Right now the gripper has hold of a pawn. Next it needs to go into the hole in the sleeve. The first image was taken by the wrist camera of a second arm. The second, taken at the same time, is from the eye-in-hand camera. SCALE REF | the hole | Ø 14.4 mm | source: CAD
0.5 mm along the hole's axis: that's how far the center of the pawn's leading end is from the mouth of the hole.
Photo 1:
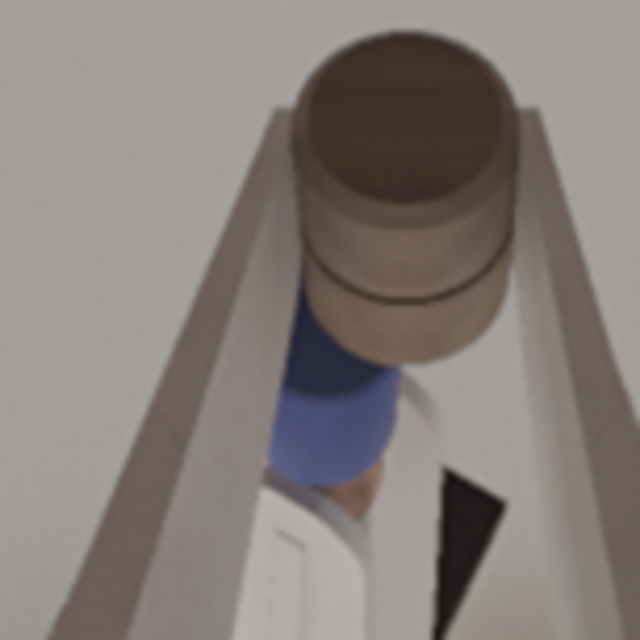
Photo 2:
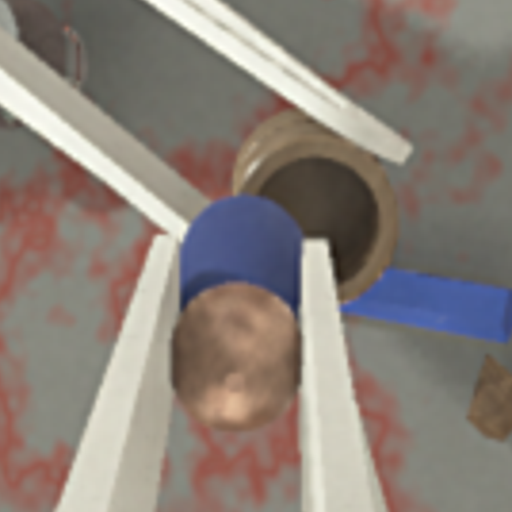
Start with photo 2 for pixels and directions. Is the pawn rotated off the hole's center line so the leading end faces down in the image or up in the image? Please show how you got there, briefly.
Leading end at (243, 258)
30 mm back along its center line: (236, 357)
If it were straight, that would be at (242, 338)
The difference has a component of 19.3 px down in the image
At about 11.47 px/mm, that's 19.3 / 11.47 = 1.7 mm
Its tail end leans asin(1.7 / 30) = 3° that way, so its leading end points up in the image
=> up
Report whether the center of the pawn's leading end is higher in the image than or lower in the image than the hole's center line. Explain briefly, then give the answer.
Leading end at (243, 258), hole at (315, 223)
Gap along the axis ≈ 0.5 mm
Pushed straight in, it lands at (243, 257)
Its miss has a component of 34.1 px down in the image
Scale that way ≈ 9.34 px/mm
Offset = 34.1 / 9.34 = 3.7 mm
=> lower
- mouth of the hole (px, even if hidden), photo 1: (407, 266)
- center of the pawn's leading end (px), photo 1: (326, 323)
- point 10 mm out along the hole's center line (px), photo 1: (408, 320)
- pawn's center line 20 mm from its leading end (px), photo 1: (323, 422)
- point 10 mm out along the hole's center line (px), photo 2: (319, 243)
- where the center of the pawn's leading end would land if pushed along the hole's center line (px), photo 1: (326, 320)
